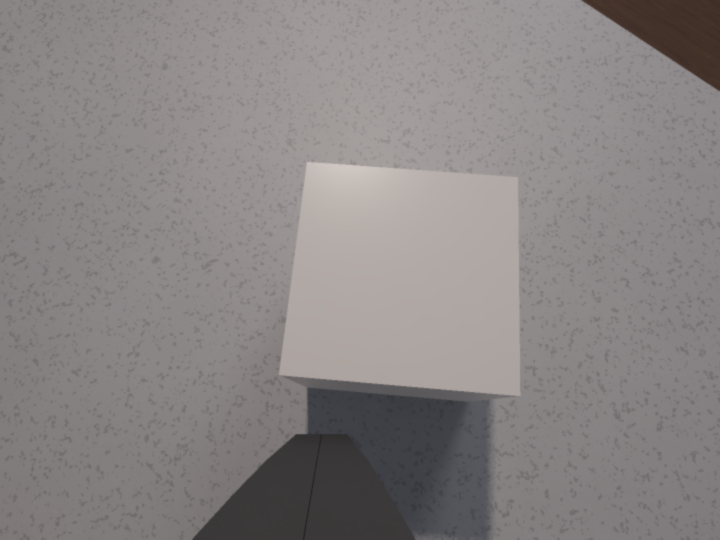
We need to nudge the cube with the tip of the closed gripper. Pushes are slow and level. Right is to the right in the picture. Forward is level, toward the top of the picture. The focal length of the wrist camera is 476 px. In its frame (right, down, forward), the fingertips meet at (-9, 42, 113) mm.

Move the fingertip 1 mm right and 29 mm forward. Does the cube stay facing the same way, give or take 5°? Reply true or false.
false

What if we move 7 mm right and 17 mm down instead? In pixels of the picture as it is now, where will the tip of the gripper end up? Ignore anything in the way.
(353, 440)

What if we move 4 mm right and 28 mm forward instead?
(340, 329)

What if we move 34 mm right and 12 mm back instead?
(468, 501)

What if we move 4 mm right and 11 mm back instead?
(340, 496)
